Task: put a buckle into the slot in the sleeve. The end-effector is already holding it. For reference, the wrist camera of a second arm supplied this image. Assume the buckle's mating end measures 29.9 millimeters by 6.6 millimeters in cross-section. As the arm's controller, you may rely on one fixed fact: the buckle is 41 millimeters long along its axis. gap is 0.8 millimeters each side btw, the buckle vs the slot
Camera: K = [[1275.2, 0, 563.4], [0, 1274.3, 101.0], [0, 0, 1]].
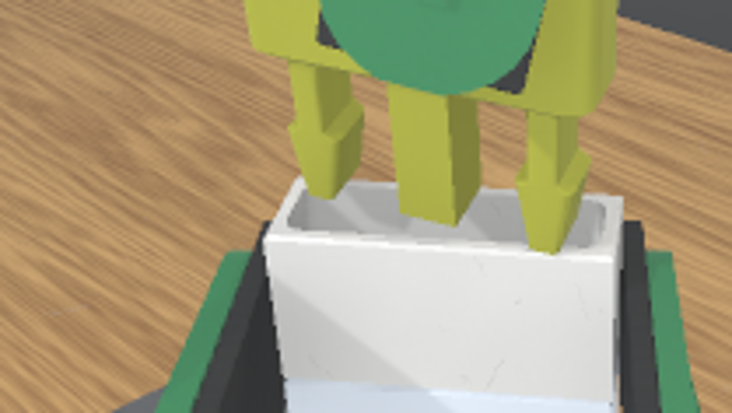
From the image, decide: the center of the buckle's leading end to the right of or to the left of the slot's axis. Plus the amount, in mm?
0 mm
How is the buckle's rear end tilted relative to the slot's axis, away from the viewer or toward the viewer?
Toward
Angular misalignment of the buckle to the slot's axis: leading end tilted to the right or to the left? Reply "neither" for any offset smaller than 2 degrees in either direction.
neither
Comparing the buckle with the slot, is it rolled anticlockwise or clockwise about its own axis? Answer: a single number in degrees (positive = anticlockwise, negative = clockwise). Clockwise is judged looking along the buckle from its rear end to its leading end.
-13.4
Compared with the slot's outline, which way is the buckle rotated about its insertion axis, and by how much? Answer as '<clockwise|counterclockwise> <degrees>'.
clockwise 13.4
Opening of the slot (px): [447, 214]
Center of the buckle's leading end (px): [441, 203]
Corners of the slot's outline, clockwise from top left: [305, 183], [607, 201], [600, 249], [282, 228]
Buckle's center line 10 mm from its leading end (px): [435, 124]
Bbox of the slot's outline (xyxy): [282, 183, 607, 249]
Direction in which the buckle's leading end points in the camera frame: [0.00, 0.81, 0.59]
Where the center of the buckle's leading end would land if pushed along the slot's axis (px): [442, 212]
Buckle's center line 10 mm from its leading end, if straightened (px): [436, 117]
